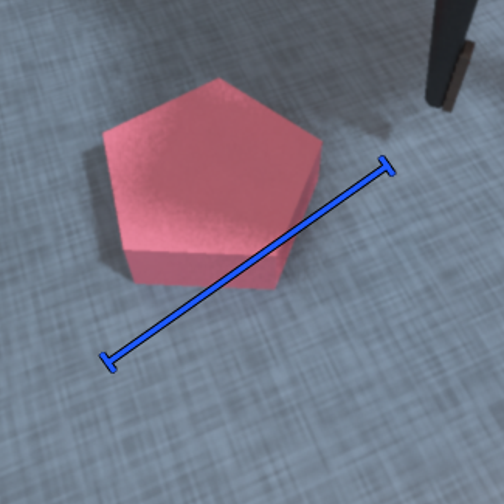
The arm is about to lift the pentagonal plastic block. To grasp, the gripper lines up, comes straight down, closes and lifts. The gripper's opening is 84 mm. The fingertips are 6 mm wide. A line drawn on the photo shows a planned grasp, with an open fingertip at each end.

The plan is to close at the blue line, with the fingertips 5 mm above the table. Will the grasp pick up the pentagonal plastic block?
No.
